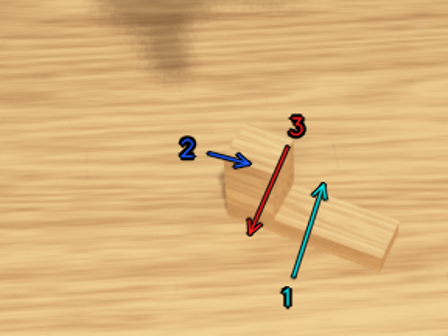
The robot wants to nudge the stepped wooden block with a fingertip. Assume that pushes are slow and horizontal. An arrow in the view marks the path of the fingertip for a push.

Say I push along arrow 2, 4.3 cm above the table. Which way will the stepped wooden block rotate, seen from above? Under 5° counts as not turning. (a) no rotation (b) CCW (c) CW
a

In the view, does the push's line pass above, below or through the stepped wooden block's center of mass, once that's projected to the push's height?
Through it

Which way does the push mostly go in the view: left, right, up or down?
right

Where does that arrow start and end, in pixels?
From (208, 153) to (248, 163)
